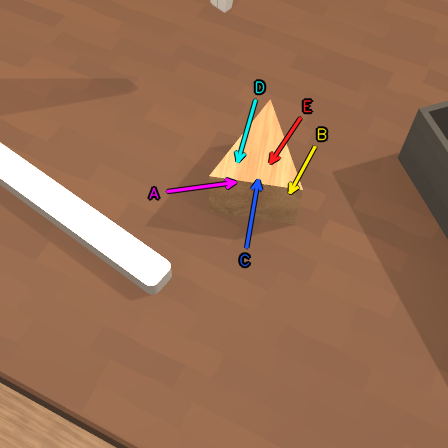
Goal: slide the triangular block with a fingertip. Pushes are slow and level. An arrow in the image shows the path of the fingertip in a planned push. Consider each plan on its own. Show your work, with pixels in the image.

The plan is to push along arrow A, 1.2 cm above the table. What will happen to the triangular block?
Center of mass: (258, 172)
Path: (167, 191) to (234, 182)
The line of the push goes through the center of mass.
The fingertip meets that side 42° from head-on, so it slides along it, and the force ends up right of the center of mass.
That turns it counterclockwise.
Answer: It slides, and turns counterclockwise by about 20° (seen from above).

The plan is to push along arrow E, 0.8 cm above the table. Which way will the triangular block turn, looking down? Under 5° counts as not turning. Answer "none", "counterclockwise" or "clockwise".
Center of mass: (258, 172)
Path: (300, 118) to (270, 162)
The line of the push goes through the center of mass.
The fingertip meets that side 47° from head-on, so it slides along it, and the force ends up right of the center of mass.
That turns it counterclockwise.
Answer: counterclockwise
